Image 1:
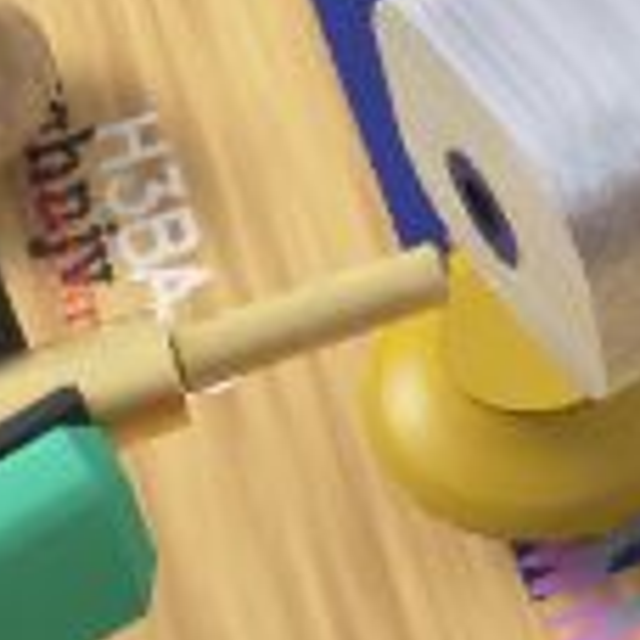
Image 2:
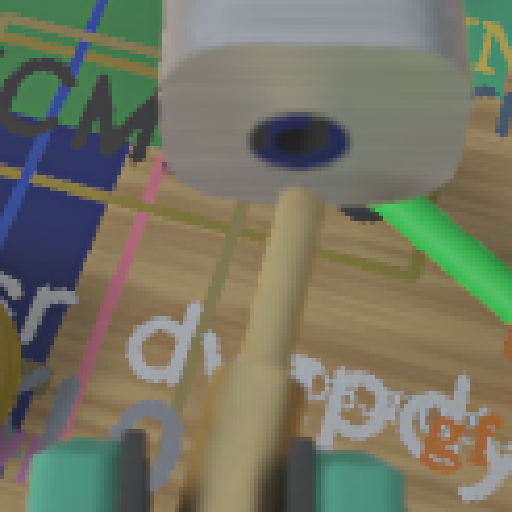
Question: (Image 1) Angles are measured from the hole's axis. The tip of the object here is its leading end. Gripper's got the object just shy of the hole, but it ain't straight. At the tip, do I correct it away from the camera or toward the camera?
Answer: Away
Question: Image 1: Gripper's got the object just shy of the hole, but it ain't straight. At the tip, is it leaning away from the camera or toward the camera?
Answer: Toward
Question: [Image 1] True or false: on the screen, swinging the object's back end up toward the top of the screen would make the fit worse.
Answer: True
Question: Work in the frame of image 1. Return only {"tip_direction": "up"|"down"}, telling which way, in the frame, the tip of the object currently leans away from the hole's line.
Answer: {"tip_direction": "down"}
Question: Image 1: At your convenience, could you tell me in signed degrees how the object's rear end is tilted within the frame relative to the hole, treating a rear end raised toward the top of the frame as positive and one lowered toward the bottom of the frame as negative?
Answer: +11°
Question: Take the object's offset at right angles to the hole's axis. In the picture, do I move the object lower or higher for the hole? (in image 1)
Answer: Move it higher in the picture.
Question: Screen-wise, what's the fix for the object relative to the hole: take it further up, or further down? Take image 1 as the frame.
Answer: Take it further up on the screen.
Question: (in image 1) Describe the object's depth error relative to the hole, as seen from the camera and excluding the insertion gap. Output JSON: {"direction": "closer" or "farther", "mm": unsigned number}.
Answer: {"direction": "farther", "mm": 2.2}
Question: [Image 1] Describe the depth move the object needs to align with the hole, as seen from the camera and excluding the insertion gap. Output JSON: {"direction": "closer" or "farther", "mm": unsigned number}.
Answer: {"direction": "closer", "mm": 2.2}
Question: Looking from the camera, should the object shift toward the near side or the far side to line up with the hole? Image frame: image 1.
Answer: Near side
